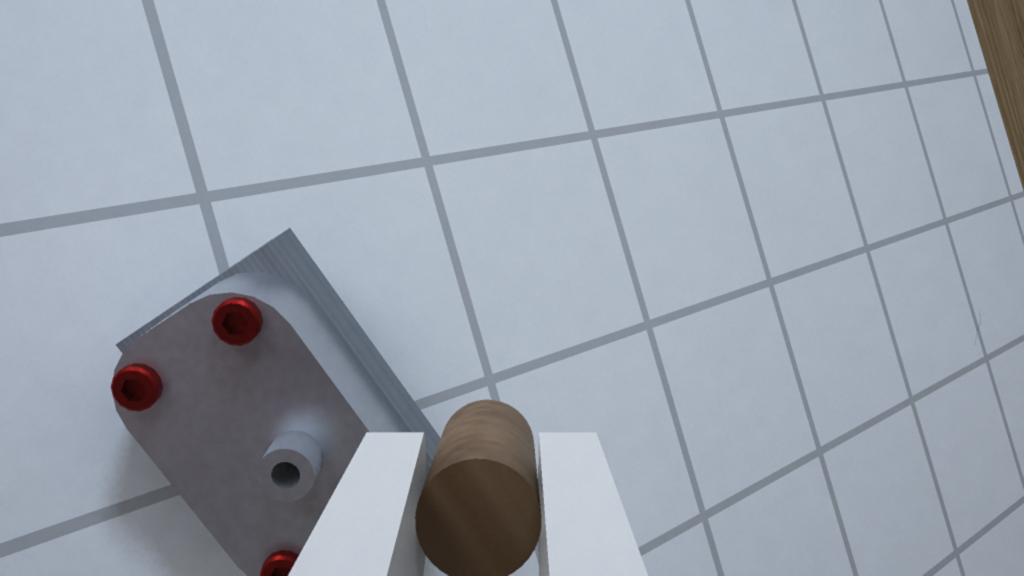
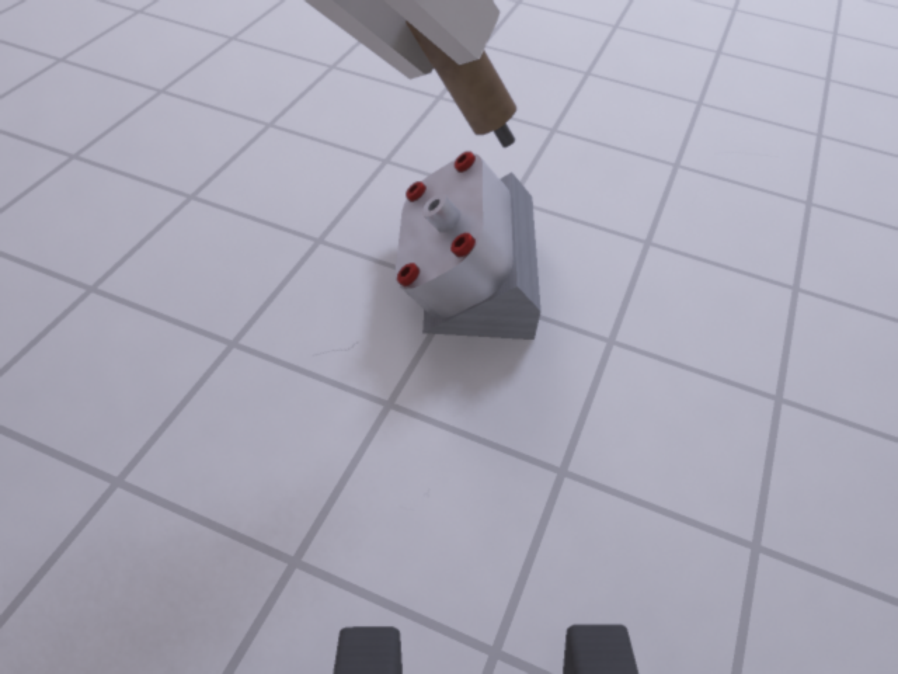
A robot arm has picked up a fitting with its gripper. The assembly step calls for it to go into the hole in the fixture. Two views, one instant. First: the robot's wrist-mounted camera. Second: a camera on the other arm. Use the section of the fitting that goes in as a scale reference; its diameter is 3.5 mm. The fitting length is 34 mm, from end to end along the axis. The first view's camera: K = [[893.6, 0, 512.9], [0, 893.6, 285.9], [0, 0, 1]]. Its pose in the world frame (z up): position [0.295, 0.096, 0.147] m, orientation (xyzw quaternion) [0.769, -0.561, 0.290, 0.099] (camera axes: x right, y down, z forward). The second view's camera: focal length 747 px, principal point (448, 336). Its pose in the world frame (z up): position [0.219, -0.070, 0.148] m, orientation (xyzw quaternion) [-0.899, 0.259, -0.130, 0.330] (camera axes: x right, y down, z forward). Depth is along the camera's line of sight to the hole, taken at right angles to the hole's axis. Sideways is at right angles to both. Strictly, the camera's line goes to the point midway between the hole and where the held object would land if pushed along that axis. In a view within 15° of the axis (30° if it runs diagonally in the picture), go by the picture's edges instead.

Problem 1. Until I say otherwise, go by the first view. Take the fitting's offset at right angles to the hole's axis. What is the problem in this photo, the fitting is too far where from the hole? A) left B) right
B
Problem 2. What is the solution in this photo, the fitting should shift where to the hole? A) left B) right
A
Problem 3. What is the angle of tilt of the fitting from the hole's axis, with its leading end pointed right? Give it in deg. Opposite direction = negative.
+3.8
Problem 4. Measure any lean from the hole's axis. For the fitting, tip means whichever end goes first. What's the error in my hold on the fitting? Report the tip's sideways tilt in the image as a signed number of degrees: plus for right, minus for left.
3.8°
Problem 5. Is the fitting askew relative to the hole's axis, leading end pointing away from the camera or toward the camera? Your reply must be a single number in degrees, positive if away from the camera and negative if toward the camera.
+9.1
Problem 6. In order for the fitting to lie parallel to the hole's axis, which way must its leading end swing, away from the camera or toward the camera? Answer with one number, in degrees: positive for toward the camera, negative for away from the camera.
+9.1
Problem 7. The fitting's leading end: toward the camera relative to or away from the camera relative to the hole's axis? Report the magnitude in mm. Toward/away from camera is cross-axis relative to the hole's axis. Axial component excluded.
17.3 mm toward
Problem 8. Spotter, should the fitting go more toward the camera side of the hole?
No
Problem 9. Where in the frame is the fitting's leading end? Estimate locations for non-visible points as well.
(489, 433)
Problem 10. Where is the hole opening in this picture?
(285, 475)
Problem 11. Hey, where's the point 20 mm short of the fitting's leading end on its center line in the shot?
(483, 477)
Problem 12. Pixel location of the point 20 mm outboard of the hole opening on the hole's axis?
(244, 551)
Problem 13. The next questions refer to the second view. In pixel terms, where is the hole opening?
(433, 205)
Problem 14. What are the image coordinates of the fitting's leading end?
(509, 143)
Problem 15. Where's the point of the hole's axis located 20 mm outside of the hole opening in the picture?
(382, 151)
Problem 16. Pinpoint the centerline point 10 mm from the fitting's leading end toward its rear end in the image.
(487, 106)
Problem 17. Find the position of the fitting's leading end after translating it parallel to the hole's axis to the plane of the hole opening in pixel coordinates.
(529, 168)
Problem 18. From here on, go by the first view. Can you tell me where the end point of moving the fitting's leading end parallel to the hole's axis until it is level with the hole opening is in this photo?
(489, 409)
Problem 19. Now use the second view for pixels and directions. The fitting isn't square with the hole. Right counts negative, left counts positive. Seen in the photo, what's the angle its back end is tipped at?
-7.7°
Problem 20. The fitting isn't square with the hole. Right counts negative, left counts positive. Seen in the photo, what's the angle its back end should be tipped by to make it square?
7.7°
